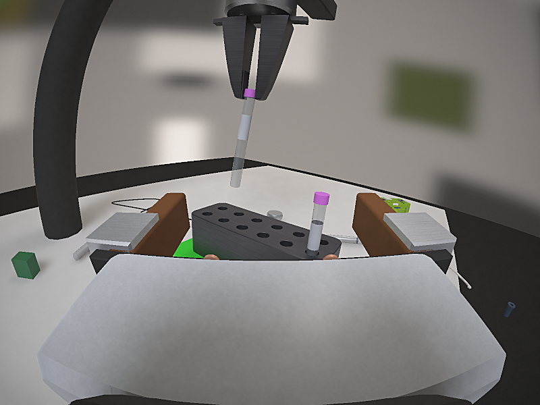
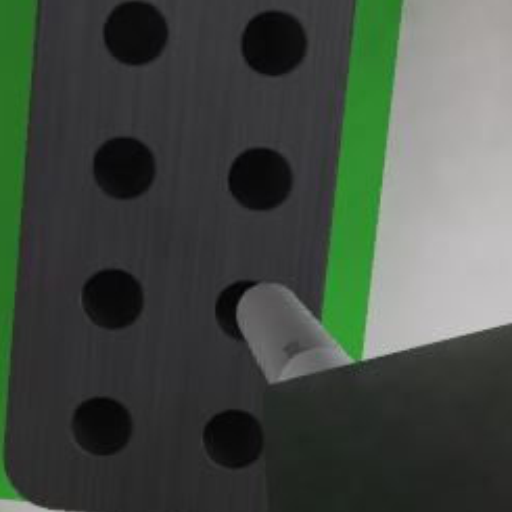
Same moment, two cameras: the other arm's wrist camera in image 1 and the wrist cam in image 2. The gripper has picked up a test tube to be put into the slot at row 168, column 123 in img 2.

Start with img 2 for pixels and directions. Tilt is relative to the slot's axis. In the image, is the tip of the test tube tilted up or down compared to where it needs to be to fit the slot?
down
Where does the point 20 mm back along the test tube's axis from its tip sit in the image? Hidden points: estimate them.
(285, 337)
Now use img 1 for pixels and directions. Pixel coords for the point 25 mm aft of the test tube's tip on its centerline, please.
(238, 164)
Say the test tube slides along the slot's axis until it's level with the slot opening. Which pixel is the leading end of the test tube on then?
(233, 222)
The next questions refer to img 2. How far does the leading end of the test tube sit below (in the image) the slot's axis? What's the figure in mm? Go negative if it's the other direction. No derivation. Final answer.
18.1
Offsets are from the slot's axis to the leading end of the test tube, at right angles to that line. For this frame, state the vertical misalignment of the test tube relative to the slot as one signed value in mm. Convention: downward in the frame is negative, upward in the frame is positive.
-18.1 mm
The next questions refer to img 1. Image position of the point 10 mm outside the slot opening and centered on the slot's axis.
(257, 212)
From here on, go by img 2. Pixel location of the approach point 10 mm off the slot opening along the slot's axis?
(125, 177)
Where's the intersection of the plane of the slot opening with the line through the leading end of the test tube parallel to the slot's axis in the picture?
(235, 254)
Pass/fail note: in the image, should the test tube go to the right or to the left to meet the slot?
To the left
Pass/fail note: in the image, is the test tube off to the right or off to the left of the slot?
Off to the right
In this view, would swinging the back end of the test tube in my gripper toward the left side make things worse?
Yes
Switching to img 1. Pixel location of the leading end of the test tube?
(234, 186)
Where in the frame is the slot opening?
(256, 220)
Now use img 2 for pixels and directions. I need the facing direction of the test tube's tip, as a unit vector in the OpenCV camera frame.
[0.11, -0.03, 0.99]
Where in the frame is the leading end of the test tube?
(268, 313)
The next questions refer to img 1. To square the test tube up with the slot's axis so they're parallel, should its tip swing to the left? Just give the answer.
no
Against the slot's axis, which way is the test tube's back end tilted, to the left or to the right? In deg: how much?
right, 5°
